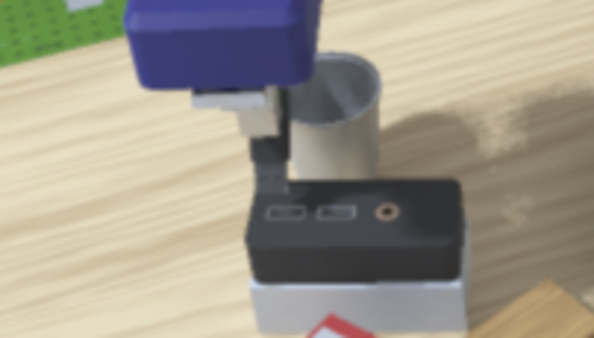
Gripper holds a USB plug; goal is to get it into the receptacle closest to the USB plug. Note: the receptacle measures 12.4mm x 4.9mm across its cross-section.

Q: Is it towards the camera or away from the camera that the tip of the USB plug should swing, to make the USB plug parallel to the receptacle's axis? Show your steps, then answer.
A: If it were straight, the USB plug would be seen about 46° from end-on
It's seen about 77° from end-on
Its top leans 77 - 46 = 31° away from the camera, so its tip points towards the camera
=> away

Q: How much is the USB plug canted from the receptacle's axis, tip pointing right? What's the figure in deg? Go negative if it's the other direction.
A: -8
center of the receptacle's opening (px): [285, 213]
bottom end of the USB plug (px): [272, 192]
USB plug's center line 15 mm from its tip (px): [270, 152]
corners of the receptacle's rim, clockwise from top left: [270, 208], [303, 208], [301, 217], [268, 217]
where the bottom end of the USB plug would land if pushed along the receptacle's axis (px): [276, 216]
